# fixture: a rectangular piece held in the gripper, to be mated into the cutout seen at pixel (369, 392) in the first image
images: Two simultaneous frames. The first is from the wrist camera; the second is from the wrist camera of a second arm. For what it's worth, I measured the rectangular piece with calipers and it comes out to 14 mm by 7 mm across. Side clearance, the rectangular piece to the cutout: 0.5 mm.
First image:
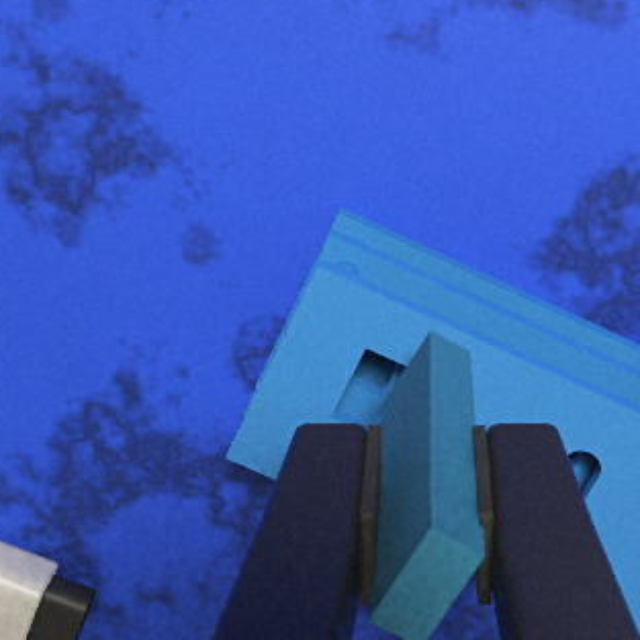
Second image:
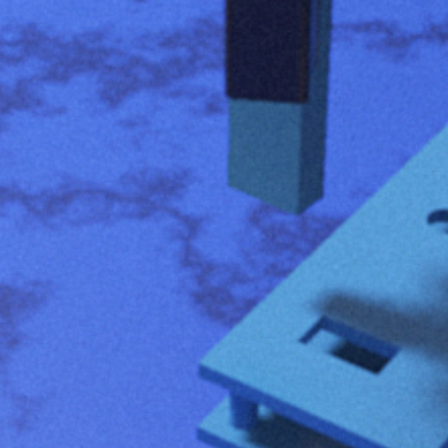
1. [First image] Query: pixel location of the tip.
(426, 376)

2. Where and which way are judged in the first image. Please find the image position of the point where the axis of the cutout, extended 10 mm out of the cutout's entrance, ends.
(362, 422)

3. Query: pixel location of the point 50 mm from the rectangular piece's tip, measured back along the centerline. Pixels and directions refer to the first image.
(426, 579)

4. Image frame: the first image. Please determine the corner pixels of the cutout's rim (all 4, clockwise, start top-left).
(365, 347), (408, 367), (372, 436), (330, 417)

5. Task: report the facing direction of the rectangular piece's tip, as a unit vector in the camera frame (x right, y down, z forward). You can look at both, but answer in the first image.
[-0.01, -0.28, 0.96]

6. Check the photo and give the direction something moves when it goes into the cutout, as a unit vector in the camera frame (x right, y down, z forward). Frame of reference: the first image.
[0.06, -0.30, 0.95]

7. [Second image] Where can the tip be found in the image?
(275, 192)

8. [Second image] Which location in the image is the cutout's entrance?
(349, 345)

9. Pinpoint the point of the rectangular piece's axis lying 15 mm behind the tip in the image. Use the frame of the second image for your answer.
(277, 107)

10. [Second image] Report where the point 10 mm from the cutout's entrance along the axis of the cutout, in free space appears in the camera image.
(353, 296)

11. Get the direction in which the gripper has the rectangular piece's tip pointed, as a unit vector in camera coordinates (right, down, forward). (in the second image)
[0.01, 0.77, 0.64]

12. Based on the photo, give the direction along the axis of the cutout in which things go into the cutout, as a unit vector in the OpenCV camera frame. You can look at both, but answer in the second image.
[-0.01, 0.72, 0.69]

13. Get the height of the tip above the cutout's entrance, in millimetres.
20 mm

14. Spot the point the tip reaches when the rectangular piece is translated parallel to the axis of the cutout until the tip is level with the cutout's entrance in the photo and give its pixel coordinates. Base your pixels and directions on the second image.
(270, 292)

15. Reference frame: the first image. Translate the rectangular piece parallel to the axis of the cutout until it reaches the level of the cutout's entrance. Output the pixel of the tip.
(435, 318)

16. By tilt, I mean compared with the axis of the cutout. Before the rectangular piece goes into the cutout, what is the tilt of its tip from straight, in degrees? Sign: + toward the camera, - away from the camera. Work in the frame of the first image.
-2°

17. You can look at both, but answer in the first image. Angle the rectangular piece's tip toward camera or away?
toward

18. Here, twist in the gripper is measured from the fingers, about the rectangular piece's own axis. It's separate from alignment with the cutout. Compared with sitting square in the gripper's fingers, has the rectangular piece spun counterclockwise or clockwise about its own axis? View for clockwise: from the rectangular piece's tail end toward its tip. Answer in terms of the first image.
Clockwise

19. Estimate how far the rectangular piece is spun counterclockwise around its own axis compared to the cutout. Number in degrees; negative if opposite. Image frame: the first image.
-6

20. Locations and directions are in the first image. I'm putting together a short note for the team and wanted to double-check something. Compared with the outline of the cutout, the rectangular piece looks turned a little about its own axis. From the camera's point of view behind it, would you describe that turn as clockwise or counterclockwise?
Clockwise

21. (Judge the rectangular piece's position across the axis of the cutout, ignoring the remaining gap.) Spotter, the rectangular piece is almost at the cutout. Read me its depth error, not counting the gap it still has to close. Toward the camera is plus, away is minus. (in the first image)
+16 mm

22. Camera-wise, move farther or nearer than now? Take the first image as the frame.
Farther

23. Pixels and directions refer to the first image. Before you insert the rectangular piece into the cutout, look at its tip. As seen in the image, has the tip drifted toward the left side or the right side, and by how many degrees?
The left side, 4 degrees

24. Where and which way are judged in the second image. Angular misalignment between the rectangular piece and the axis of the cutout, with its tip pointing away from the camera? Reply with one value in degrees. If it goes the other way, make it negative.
-4

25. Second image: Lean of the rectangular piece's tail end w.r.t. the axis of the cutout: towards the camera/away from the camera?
Away
